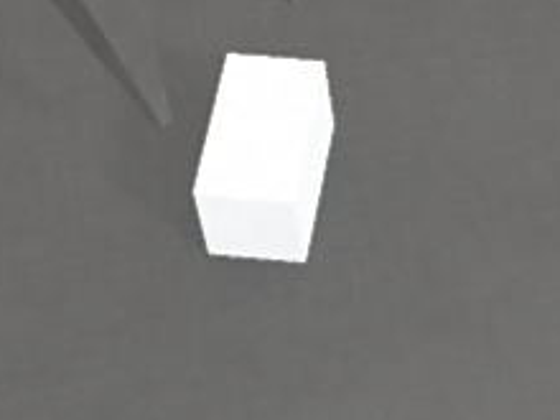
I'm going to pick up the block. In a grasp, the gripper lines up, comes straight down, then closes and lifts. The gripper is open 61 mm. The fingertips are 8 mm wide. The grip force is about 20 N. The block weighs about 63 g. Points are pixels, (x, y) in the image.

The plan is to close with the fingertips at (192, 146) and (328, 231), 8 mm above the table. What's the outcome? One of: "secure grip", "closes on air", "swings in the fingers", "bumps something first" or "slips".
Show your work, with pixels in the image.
Way in: clear.
The fingers overlap it by 28 mm from their tips.
Width at the pads: 40 mm
Once gripped, the pads press on it about 20° from head-on.
Weight: about 63 g
Center of mass: (266, 157), 7 mm horizontally from the middle of where it's gripped
The pads can hold that.
Answer: secure grip
